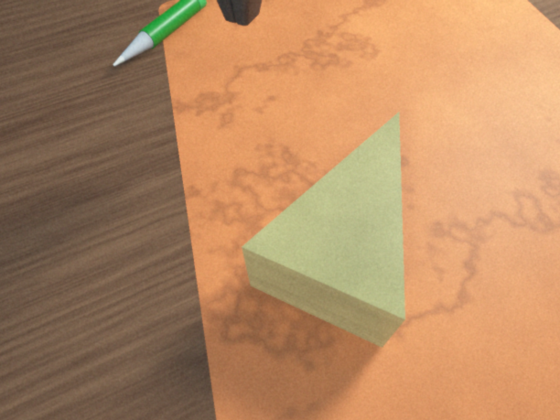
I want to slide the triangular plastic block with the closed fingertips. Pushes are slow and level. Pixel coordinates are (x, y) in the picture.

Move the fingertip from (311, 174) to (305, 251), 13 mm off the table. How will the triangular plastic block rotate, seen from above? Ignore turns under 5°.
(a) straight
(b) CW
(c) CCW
c
